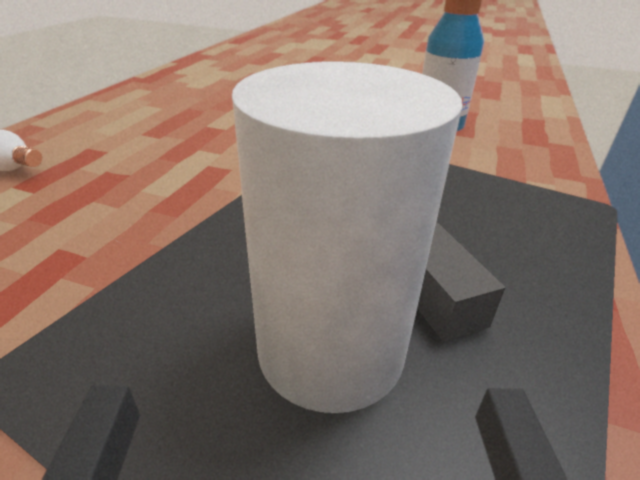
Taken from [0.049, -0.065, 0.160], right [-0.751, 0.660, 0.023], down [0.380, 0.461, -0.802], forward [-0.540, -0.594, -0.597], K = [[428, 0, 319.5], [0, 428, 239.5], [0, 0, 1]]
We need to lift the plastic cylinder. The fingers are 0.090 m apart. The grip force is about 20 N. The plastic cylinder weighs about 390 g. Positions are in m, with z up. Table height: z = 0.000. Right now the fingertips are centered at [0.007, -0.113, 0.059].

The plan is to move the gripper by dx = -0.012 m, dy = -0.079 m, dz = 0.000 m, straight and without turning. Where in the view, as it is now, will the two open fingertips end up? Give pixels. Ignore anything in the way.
[82, 242] and [317, 245]

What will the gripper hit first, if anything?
The plastic cylinder
